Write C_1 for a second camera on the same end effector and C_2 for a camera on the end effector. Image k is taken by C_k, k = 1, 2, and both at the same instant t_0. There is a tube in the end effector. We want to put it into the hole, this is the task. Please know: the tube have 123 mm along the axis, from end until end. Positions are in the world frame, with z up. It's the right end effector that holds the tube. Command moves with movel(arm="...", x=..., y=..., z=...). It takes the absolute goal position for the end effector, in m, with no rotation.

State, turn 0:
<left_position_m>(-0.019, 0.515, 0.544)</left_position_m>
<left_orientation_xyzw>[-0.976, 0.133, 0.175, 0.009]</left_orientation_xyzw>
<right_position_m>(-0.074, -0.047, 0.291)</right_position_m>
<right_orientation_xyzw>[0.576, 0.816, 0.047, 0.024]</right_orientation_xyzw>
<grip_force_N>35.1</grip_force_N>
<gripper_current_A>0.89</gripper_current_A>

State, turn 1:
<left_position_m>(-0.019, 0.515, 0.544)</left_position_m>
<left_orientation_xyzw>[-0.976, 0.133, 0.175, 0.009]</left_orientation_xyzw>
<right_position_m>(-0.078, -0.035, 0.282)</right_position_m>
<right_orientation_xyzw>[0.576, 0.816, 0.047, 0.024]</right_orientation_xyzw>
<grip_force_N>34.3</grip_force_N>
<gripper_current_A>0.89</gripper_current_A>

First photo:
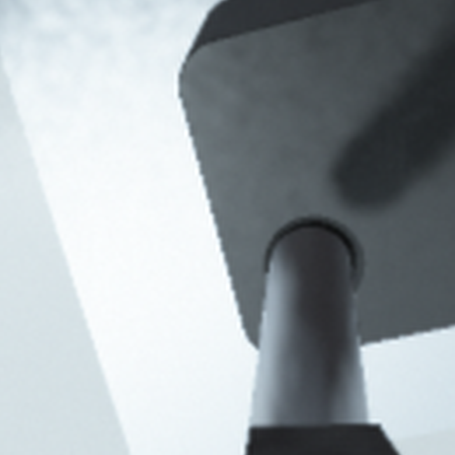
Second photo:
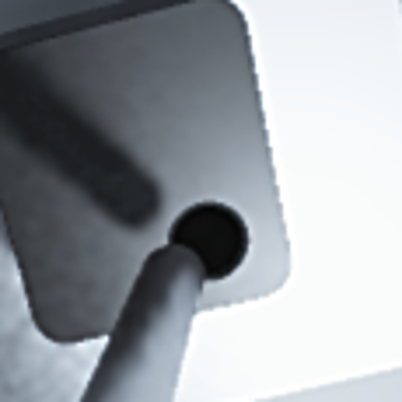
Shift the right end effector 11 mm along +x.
movel(arm="right", x=-0.067, y=-0.035, z=0.282)
